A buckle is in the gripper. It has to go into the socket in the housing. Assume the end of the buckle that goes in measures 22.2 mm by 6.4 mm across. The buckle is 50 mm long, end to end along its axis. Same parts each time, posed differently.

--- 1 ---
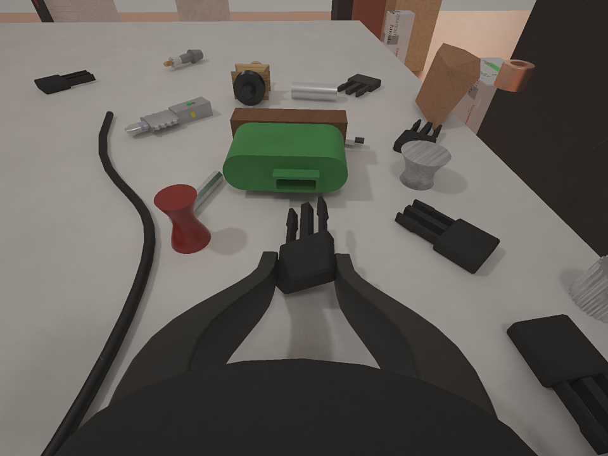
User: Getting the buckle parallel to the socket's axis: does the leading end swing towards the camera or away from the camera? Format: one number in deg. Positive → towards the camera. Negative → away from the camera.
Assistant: 0
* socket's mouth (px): [296, 184]

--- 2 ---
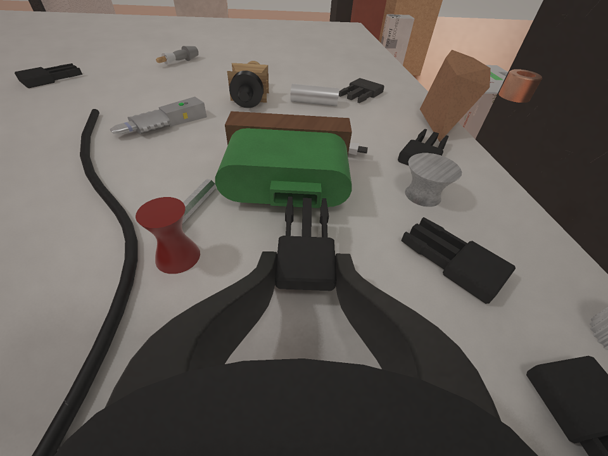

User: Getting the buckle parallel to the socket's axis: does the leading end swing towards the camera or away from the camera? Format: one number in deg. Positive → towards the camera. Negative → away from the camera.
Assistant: -6
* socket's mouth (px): [295, 198]

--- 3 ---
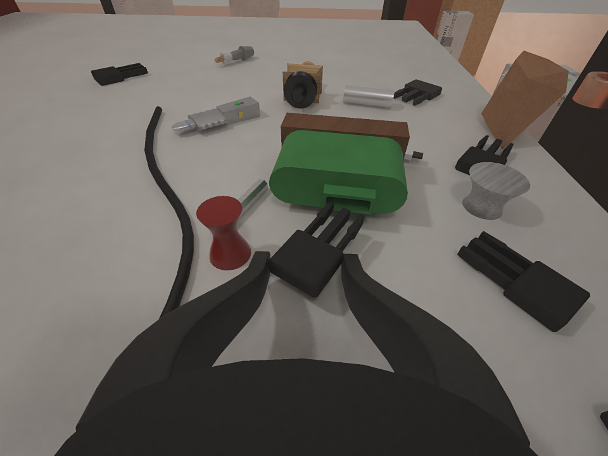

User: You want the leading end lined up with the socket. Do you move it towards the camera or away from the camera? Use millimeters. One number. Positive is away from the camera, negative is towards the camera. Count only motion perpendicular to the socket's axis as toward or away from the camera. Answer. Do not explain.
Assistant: -2.1

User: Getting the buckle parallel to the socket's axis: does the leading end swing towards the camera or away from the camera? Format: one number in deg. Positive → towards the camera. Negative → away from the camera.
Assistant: -1
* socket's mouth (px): [347, 204]

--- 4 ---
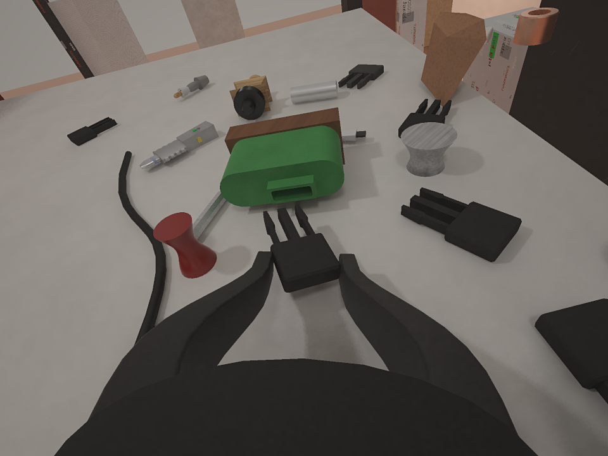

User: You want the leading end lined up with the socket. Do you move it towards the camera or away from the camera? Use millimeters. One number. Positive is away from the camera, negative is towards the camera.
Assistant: -1.5

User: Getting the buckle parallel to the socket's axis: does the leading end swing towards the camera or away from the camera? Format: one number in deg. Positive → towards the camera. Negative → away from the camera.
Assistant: 7
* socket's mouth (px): [291, 193]

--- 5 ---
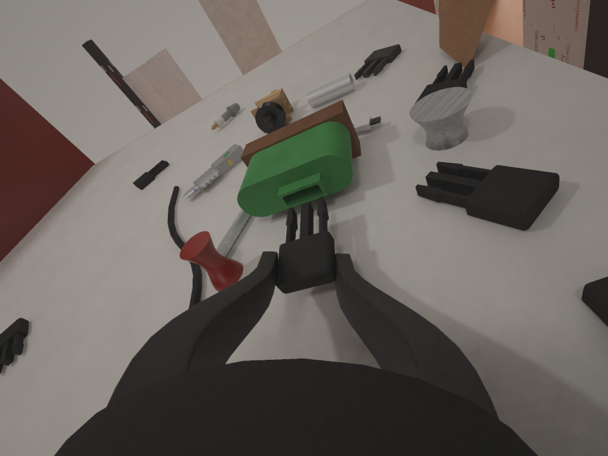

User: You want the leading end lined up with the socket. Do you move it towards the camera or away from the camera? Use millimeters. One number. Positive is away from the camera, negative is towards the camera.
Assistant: 2.4

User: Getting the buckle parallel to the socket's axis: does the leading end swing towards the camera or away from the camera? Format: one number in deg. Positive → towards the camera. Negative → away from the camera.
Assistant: 0
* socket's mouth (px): [302, 195]

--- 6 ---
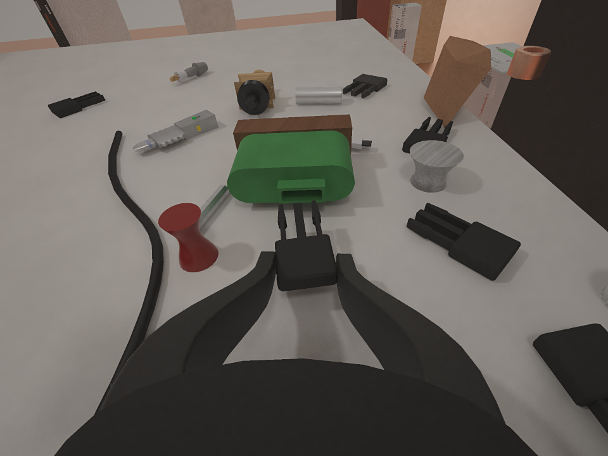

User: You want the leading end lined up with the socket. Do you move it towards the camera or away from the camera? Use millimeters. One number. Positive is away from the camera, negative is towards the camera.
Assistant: 1.4

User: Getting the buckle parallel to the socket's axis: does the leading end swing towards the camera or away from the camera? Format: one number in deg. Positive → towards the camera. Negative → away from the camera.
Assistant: 1
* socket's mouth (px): [301, 195]

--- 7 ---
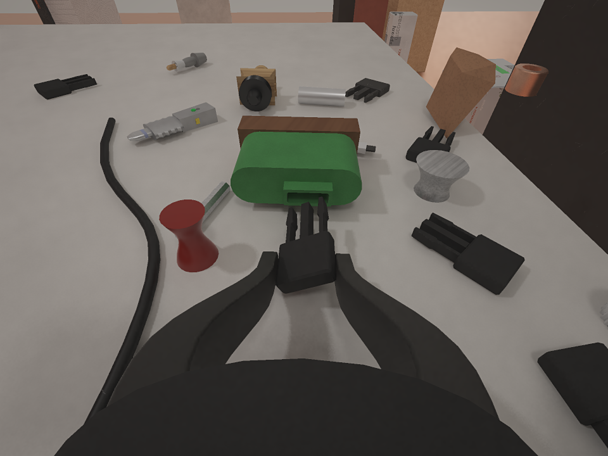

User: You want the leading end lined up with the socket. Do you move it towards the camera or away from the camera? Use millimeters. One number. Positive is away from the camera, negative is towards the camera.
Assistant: 0.0

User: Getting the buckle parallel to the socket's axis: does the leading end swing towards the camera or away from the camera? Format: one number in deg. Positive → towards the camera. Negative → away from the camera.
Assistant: 0
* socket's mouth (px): [307, 198]

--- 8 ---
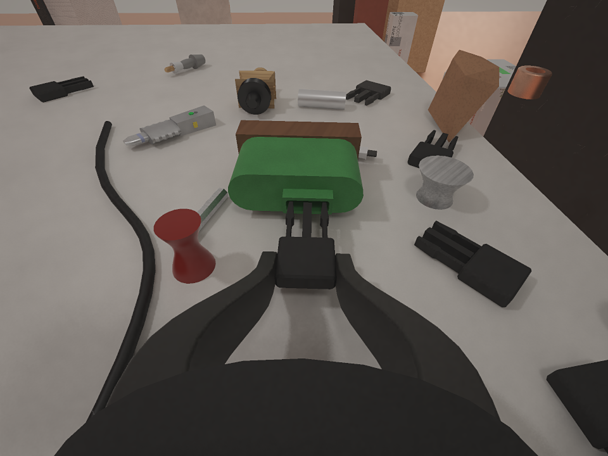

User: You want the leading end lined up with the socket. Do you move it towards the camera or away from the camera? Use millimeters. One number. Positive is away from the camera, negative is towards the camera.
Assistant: 0.0

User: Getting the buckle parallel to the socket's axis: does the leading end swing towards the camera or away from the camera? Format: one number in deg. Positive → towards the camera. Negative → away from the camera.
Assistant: 0
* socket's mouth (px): [307, 206]
